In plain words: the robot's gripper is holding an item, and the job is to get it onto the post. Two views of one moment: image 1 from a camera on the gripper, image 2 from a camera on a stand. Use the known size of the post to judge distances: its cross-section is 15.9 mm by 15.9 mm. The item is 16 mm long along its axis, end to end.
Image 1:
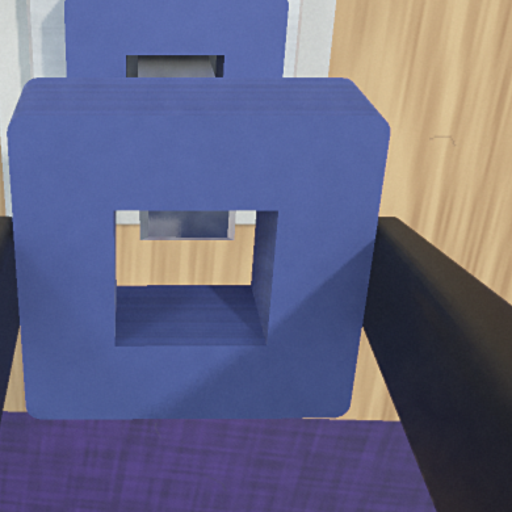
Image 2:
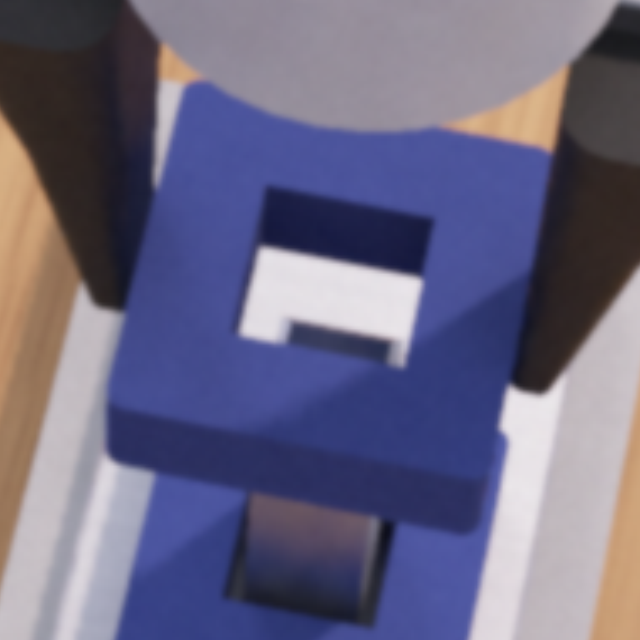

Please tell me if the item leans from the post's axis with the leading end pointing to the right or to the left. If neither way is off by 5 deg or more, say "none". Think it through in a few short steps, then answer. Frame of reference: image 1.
Leading end at (185, 225)
10 mm back along its center line: (190, 259)
If it were straight, that would be at (190, 259)
The difference has a component of 0.3 px to the right
At about 7.14 px/mm, that's 0.3 / 7.14 = 0.0 mm
Its rear end leans asin(0.0 / 10) = 0° that way
Answer: none
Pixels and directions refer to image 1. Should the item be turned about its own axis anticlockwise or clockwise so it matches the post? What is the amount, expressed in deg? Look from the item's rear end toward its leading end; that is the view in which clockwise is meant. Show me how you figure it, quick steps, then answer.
Across its leading end, its midline runs from (30, 226) to (340, 225)
Matched to the post, that would run from (30, 226) to (340, 225)
So it's rolled about 0°
Answer: 0 deg
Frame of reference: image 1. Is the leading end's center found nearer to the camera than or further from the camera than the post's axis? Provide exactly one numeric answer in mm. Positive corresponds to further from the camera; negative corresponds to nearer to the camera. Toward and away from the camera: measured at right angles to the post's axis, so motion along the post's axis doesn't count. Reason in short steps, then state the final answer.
Image 1: leading end at (185, 225), post at (189, 201)
Image 2: leading end at (326, 336), post at (331, 376)
Let g be the gap along the axis, d the offset away from image 1's camera, and s the offset to the right in image 1
s ≈ -1.1 mm
In image 1 it looks 3.6 mm out along the axis: 0.45 g + 0.89 d + 0.01 s = 3.6
In image 2 it looks 4.9 mm out along the axis: 0.47 g - 0.88 d + 0.04 s = 4.9
Solving: g = 9.3 mm, d = -0.6 mm
Answer: -0.6
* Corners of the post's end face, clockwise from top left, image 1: (148, 164), (231, 164), (227, 237), (148, 237)
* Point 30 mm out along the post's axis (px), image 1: (204, 306)
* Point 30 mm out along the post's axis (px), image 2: (343, 258)
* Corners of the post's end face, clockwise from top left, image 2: (290, 321), (392, 341), (372, 431), (269, 411)
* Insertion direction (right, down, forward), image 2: [-0.02, 0.43, 0.90]
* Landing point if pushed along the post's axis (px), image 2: (323, 371)
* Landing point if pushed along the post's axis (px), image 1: (182, 199)
